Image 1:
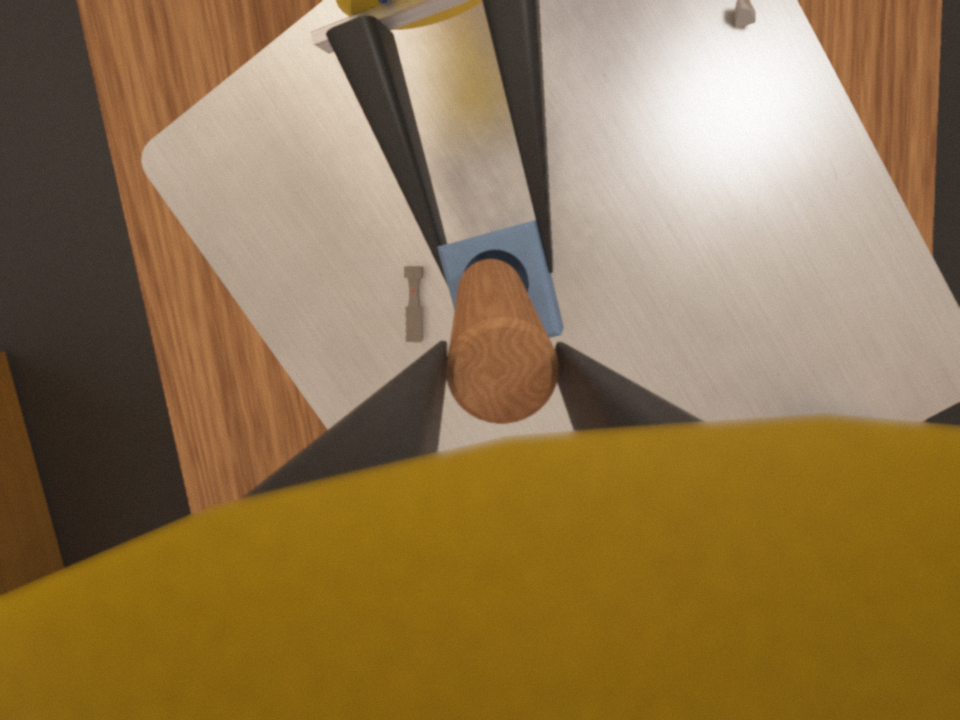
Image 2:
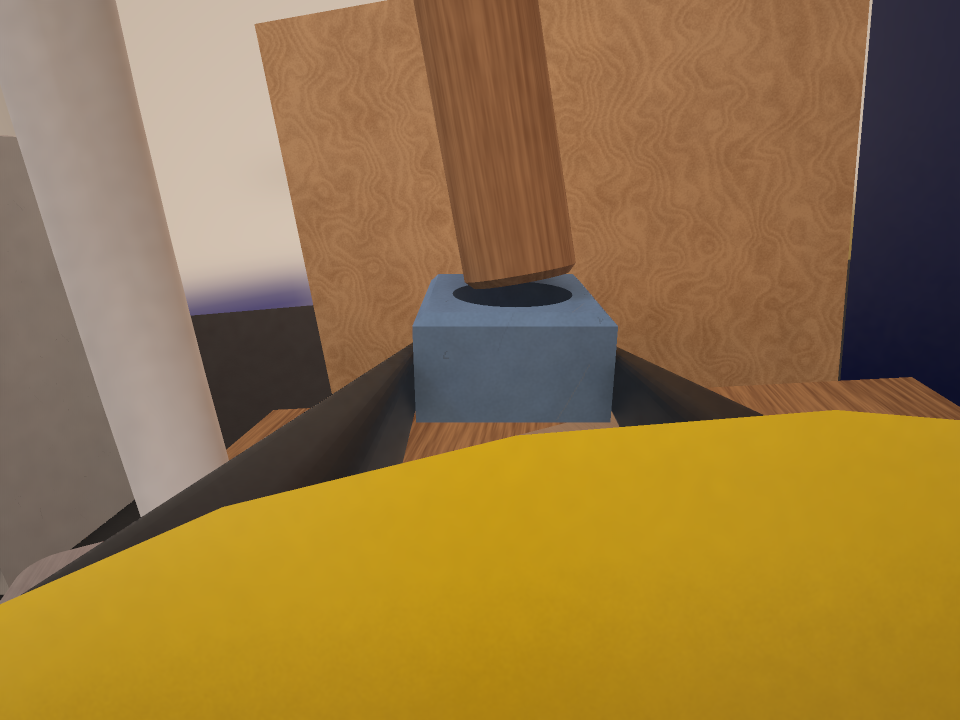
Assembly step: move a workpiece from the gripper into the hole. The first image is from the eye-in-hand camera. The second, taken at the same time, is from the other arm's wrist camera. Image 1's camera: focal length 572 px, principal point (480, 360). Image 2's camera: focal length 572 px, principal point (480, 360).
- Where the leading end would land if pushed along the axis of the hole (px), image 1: (491, 290)
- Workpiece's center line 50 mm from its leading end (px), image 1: (494, 316)
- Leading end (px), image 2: (520, 280)
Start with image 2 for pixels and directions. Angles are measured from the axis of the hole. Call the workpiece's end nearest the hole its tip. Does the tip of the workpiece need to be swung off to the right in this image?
No.
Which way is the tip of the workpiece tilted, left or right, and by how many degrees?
Right, 11 degrees
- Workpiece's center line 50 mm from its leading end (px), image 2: (486, 71)
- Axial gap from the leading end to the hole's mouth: 2.8 mm
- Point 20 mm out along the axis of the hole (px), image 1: (486, 288)
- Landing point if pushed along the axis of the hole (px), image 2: (520, 291)
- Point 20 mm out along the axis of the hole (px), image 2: (513, 211)
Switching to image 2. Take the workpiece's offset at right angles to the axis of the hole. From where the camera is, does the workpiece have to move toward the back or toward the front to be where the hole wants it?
front
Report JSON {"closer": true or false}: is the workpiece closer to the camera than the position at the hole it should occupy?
{"closer": false}
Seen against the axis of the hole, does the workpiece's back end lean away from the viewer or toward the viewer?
Away
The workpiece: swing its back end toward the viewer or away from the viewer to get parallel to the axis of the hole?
Toward
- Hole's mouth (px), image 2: (512, 293)
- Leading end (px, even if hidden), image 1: (490, 291)
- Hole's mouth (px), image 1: (495, 284)
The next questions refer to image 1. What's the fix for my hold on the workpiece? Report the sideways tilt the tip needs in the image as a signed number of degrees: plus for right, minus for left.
12°
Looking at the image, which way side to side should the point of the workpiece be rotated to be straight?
Right
